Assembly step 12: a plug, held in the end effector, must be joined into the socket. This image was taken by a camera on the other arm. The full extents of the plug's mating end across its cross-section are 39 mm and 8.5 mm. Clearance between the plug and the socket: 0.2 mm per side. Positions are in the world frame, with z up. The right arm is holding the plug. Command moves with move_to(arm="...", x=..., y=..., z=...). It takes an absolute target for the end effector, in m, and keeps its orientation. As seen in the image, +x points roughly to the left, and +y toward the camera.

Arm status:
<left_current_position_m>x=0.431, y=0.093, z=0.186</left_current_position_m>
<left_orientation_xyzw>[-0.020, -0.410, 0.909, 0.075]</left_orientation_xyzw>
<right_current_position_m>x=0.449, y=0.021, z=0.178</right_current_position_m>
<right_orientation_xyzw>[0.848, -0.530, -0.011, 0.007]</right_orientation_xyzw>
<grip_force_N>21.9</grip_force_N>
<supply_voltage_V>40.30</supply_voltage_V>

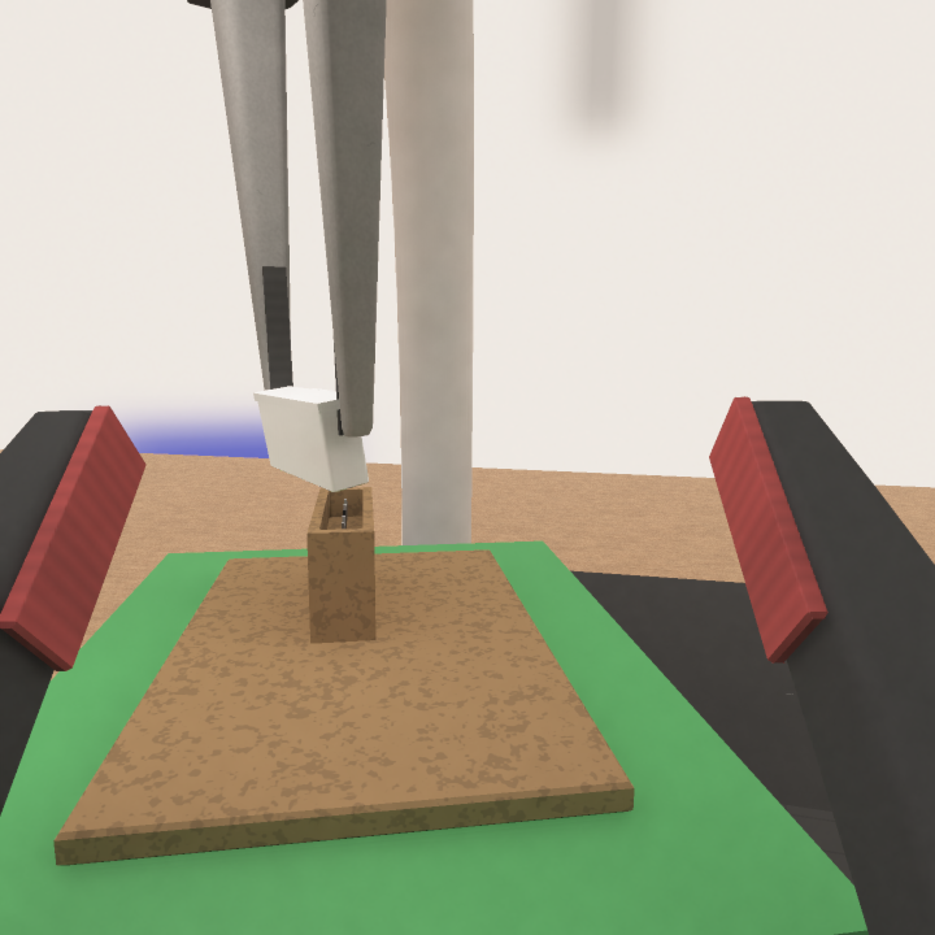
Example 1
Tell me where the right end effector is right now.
x=0.449, y=0.021, z=0.178
